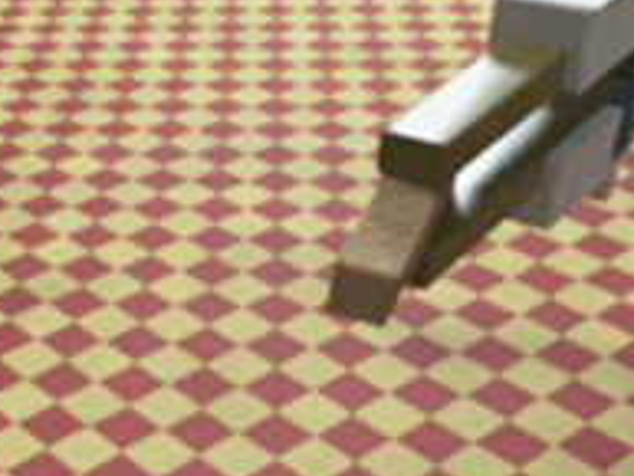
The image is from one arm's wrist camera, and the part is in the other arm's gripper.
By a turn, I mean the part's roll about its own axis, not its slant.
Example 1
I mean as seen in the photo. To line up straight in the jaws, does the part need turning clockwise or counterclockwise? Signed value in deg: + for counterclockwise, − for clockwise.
8
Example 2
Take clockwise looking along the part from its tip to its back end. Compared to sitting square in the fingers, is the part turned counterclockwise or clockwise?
clockwise
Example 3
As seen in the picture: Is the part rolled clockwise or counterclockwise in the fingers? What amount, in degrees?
8° clockwise
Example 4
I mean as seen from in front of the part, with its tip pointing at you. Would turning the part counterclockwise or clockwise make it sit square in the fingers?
counterclockwise
